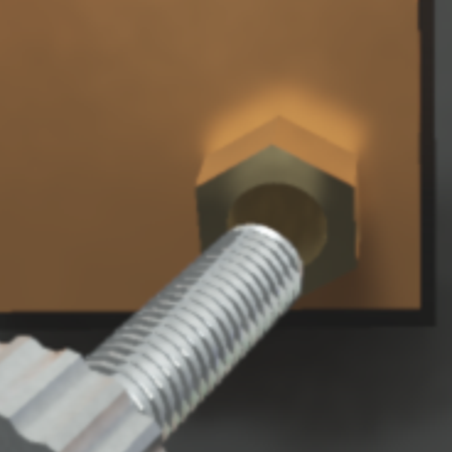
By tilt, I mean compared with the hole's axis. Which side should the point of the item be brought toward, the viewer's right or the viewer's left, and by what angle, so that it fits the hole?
The viewer's left, 20°
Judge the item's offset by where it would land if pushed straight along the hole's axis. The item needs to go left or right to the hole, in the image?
Right
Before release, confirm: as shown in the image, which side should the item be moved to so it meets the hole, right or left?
Right
